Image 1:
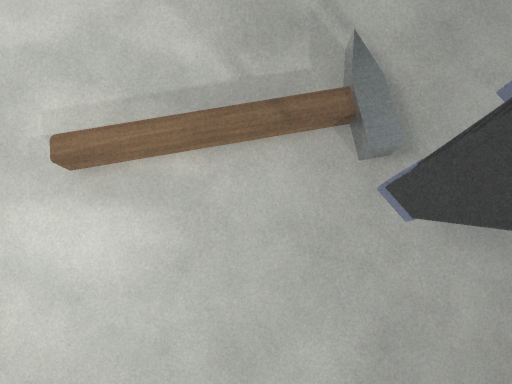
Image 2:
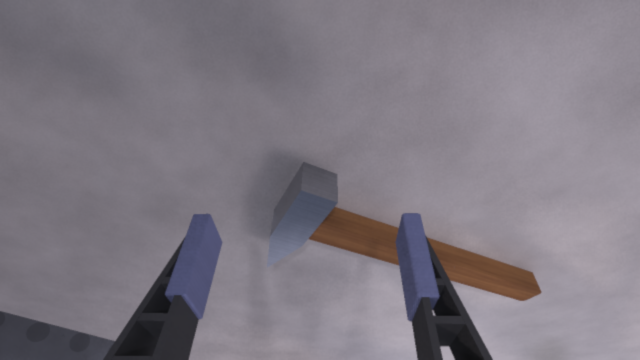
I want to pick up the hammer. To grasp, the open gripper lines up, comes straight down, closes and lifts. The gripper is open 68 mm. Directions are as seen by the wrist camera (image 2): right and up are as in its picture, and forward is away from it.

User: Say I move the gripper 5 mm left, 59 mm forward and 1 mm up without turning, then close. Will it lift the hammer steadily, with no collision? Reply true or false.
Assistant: true

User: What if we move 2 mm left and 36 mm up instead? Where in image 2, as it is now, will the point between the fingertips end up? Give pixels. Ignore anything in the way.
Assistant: [300, 131]

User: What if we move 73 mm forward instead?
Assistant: [311, 210]

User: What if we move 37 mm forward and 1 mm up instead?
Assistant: [309, 215]

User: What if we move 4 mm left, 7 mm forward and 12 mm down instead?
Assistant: [296, 255]

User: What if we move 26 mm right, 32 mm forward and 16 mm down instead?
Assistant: [364, 251]

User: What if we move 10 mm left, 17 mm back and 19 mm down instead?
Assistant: [274, 294]
